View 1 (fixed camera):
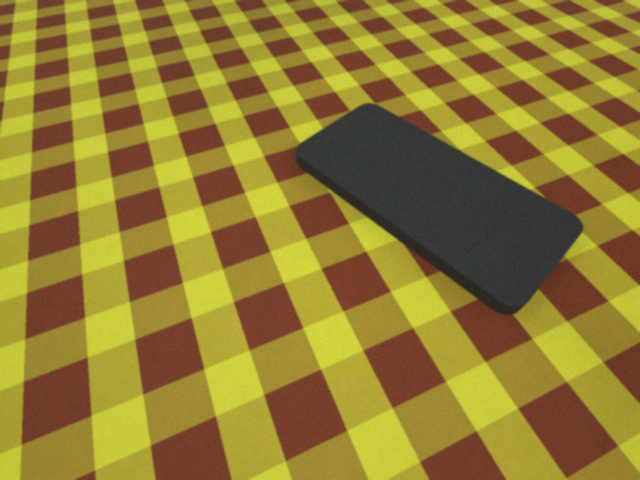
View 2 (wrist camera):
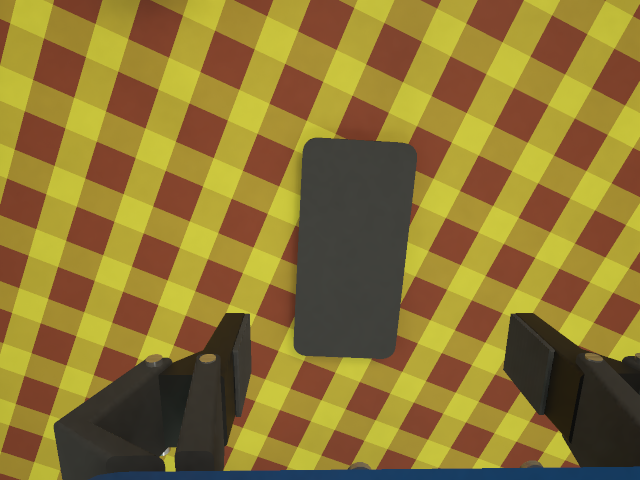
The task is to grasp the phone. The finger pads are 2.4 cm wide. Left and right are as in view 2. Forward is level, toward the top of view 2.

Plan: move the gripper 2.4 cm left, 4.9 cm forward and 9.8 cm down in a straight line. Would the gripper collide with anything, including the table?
No.
